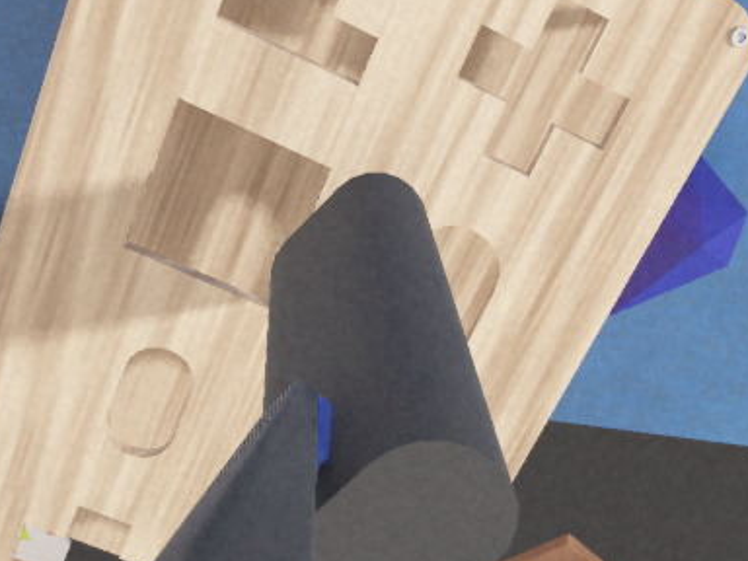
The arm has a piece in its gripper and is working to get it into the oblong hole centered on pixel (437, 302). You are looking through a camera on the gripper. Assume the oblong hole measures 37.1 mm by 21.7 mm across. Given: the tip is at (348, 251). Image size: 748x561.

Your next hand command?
Tilt the piece's tail end 4° left, pivoting on its tip. Turn it 21° counterclockwise, as seen from its tail end. Move the piece 19.0 mm right and 19.6 mm farther from the camera. Then push it straight in.
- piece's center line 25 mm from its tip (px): (353, 294)
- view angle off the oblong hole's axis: 19°
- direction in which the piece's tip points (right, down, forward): [-0.08, -0.51, 0.86]
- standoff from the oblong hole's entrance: 23.3 mm
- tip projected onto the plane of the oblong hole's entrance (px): (351, 220)
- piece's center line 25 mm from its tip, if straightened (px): (344, 290)
